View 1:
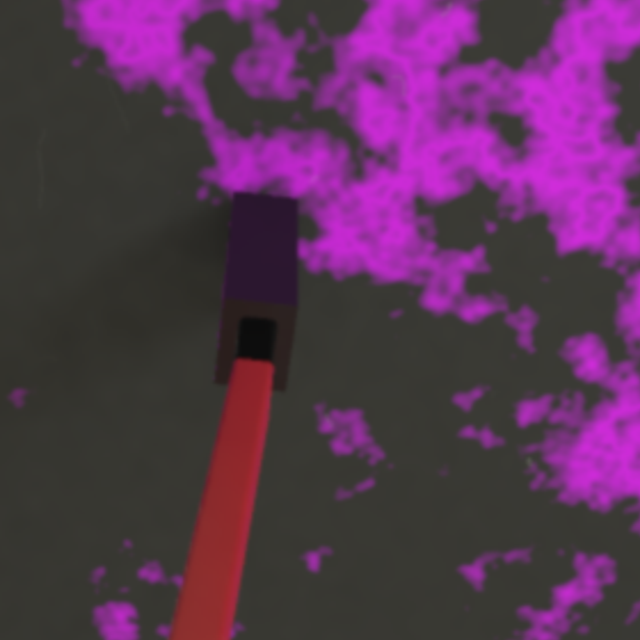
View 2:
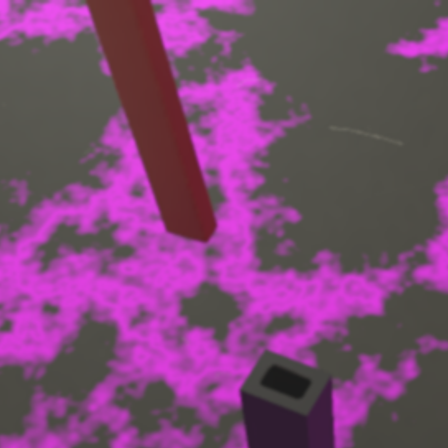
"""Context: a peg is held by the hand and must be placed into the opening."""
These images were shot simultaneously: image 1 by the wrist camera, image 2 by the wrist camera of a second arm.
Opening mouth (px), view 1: (255, 345)
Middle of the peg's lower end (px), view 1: (251, 392)
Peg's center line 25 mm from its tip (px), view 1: (231, 489)
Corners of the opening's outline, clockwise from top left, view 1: (240, 316), (277, 320), (269, 374), (234, 370)
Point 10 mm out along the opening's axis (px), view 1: (253, 376)
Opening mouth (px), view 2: (285, 381)
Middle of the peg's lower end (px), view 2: (191, 228)
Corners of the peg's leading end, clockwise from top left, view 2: (176, 212), (219, 224), (207, 244), (163, 231)
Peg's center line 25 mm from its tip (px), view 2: (162, 136)
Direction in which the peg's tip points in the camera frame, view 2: [0.03, 0.54, 0.84]
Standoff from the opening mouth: 42.5 mm
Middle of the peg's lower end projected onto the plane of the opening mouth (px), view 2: (213, 359)
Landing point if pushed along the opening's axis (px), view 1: (258, 252)
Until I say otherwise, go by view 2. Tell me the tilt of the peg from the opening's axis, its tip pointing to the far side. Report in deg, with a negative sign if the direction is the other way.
+1
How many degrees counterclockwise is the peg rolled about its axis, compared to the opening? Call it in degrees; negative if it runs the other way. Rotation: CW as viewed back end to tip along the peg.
+2
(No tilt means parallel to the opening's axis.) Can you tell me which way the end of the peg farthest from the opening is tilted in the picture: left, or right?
Left
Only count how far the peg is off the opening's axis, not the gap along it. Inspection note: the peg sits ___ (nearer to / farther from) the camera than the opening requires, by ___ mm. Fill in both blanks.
Farther from, 8.2 mm
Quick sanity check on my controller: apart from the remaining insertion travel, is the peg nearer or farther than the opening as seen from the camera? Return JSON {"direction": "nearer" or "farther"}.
{"direction": "farther"}
